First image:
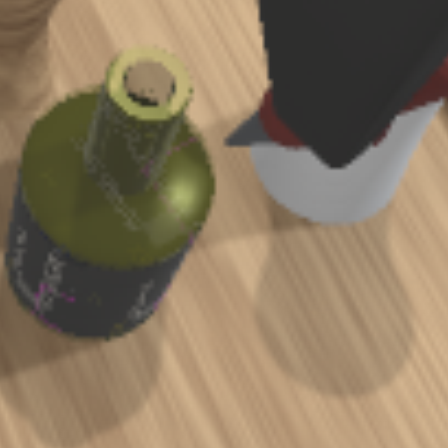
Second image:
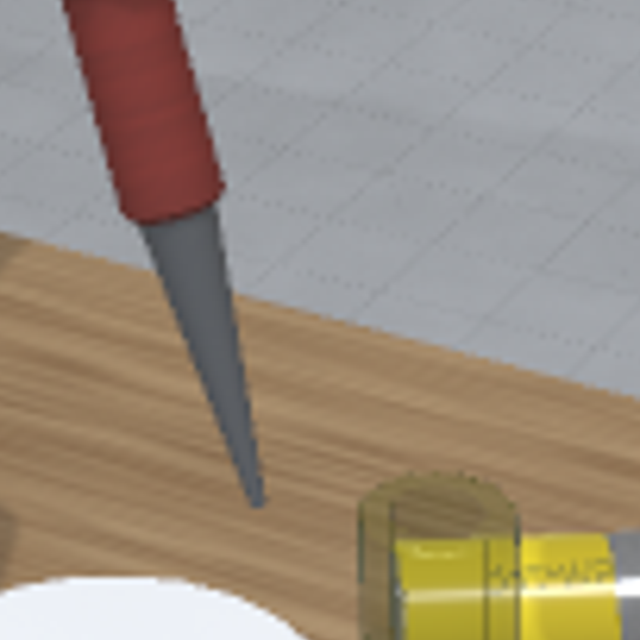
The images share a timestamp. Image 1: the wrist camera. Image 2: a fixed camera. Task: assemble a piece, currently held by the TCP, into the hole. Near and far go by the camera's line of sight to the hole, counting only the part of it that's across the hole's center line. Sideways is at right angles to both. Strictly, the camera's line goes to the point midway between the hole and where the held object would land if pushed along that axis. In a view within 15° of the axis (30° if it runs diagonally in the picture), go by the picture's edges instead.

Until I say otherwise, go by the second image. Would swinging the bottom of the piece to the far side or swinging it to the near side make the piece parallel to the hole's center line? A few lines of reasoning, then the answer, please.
If it were straight, the piece would be seen about 60° from end-on
It's seen about 73° from end-on
Its upper end leans 73 - 60 = 13° to the far side, so its bottom points to the near side
=> far side
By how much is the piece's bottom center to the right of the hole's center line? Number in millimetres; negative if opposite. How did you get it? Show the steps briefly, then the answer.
Bottom at (258, 505), hole at (438, 511)
Gap along the axis ≈ 0.4 mm
Pushed straight in, it lands at (258, 509)
Its miss has a component of 179.7 px left
Scale that way ≈ 9.38 px/mm
Offset = 179.7 / 9.38 = 19.2 mm
=> -19.2
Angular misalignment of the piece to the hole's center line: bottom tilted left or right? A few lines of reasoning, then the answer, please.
Bottom at (258, 505)
50 mm back along its center line: (133, 58)
If it were straight, that would be at (246, 76)
The difference has a component of 115.7 px left
At about 9.45 px/mm, that's 115.7 / 9.45 = 12.2 mm
Its upper end leans asin(12.2 / 50) = 14° that way, so its bottom points right
=> right
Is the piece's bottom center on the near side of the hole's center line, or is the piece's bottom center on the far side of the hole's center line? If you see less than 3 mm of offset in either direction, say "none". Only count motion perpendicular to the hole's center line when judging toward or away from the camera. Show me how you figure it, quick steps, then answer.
The second image: bottom at (258, 505), hole at (438, 511)
The first image: bottom at (229, 142), hole at (149, 82)
Let g be the gap along the axis, d the offset away from the second image's camera, and s the offset to the right in the second image
s ≈ -19.2 mm
In the second image it looks 0.3 mm out along the axis: 0.86 g + 0.5 d + 0.01 s = 0.3
In the first image it looks -5.5 mm out along the axis: 0.52 g - 0.81 d + 0.29 s = -5.5
Solving: g = 0.5 mm, d = 0.2 mm
=> none
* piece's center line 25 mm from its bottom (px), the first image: (274, 121)
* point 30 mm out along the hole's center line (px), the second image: (433, 255)
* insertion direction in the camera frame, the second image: [0.05, 0.97, 0.25]
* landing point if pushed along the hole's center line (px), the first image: (228, 143)
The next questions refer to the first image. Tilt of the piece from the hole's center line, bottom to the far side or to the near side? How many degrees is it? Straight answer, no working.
far side, 15°
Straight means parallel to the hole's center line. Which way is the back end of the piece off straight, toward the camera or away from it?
Toward the camera, by 15°.
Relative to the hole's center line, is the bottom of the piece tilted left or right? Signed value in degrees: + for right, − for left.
-11
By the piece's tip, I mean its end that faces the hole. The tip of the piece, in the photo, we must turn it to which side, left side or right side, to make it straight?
right
